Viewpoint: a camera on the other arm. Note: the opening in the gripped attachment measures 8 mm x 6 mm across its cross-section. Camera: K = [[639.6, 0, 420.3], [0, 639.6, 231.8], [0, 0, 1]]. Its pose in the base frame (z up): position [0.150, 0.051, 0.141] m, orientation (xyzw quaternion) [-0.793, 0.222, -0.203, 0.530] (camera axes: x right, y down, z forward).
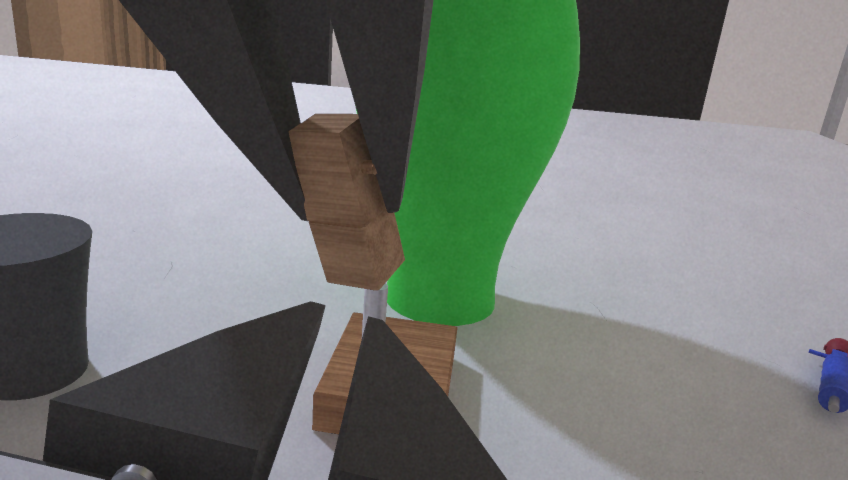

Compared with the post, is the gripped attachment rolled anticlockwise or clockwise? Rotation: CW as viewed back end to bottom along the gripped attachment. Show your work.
Across its bottom, its midline runs from [340, 267] to [393, 275]
Matched to the post, that would run from [336, 273] to [396, 268]
So it's rolled about 21° clockwise
Answer: clockwise

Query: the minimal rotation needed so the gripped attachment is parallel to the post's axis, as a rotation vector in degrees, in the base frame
[1, 18, 0]

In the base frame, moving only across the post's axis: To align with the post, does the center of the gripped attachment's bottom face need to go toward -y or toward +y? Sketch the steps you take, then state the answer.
Move to the right ≈ 3.5 mm, along [0.85, -0.53, 0.00]
Move away from the viewer ≈ 13.8 mm, along [0.53, 0.85, 0.00]
y: 3.5 × -0.53 + 13.8 × 0.85 = 9.9 mm
Answer: +y

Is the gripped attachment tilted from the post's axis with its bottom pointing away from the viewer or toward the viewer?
away

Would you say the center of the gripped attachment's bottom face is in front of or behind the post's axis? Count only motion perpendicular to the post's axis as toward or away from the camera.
in front

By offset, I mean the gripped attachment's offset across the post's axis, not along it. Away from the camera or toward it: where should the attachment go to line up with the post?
Away from it

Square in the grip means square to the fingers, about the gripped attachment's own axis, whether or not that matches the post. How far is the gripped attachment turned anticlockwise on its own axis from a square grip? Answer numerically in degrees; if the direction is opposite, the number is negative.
-21

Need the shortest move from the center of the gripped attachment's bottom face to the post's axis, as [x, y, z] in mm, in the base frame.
[10.3, 9.8, 0.0]

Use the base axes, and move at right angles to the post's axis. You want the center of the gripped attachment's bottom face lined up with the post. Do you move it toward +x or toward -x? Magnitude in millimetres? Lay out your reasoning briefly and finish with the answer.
Move to the right ≈ 3.5 mm, along [0.85, -0.53, 0.00]
Move away from the viewer ≈ 13.8 mm, along [0.53, 0.85, 0.00]
x: 3.5 × 0.85 + 13.8 × 0.53 = 10.3 mm
Answer: 10.3 mm +x

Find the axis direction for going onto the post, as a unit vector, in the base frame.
[0.00, 0.00, -1.00]

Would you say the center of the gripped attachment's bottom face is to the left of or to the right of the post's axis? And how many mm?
3.5 mm left

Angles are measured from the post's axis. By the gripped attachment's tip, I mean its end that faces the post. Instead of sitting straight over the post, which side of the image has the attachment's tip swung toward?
Right
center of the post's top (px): [376, 285]
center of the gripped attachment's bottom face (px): [366, 270]
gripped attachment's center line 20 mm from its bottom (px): [350, 213]
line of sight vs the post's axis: 64 degrees
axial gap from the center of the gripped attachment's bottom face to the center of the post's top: 11.3 mm
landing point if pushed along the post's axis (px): [364, 304]
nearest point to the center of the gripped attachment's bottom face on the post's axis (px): [378, 253]
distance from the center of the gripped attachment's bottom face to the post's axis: 14.2 mm
